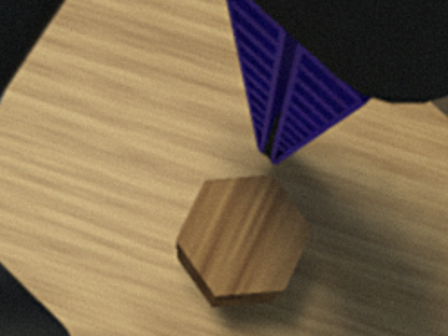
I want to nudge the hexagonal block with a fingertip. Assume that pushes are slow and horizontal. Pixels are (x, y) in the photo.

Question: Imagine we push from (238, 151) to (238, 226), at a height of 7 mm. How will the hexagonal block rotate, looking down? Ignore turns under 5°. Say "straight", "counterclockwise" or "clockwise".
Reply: straight

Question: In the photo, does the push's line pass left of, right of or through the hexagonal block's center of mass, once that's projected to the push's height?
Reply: Through it

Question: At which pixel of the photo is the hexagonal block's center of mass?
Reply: (240, 245)

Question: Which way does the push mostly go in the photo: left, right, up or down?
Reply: down
